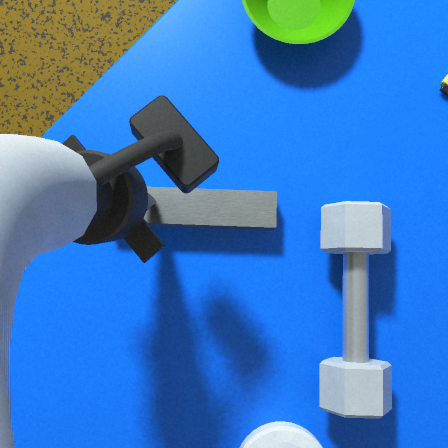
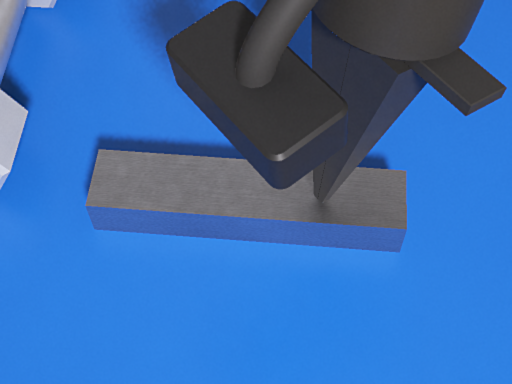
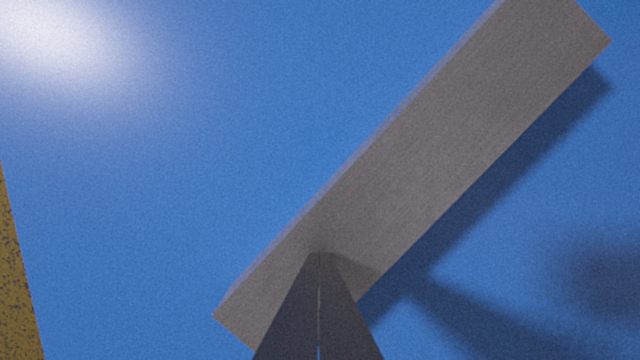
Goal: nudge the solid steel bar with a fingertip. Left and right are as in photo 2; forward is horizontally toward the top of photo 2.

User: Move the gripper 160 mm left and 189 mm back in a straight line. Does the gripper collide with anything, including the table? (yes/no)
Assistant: yes
